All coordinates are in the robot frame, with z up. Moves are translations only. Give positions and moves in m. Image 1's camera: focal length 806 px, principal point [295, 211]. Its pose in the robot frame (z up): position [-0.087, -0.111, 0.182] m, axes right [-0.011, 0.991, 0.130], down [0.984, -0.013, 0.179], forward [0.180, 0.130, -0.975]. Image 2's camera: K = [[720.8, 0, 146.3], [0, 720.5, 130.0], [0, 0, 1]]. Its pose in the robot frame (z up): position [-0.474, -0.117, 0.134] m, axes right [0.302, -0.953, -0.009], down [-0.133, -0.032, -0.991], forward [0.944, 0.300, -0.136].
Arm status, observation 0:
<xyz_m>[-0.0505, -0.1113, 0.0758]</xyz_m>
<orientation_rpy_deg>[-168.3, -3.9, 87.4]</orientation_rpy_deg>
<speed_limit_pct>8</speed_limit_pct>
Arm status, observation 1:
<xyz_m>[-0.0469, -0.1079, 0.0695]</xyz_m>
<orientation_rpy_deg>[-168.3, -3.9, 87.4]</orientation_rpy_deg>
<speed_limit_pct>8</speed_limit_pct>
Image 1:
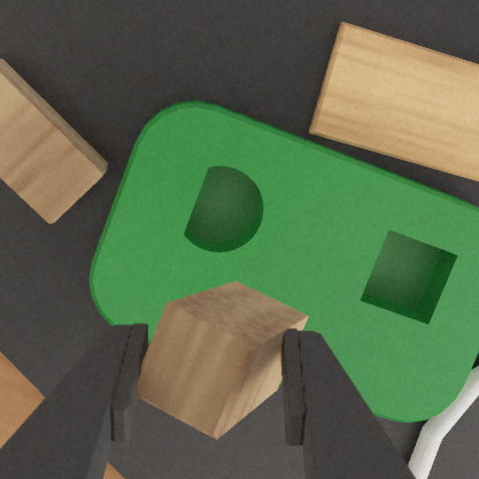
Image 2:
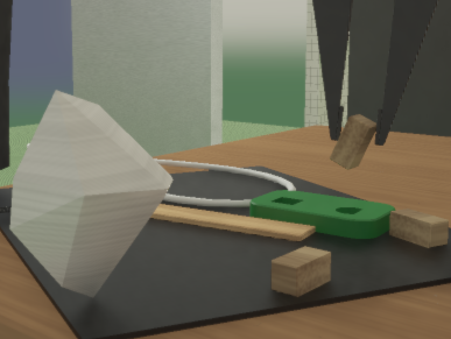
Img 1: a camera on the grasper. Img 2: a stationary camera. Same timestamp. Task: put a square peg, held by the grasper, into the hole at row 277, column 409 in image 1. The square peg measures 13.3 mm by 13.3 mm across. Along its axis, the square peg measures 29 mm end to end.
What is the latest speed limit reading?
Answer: 8%
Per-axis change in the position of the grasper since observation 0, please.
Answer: [0.0036, 0.0034, -0.0063]
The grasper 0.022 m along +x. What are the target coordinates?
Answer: [-0.0249, -0.1079, 0.0695]
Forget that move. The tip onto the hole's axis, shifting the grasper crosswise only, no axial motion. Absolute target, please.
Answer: [-0.0492, -0.0760, 0.0695]
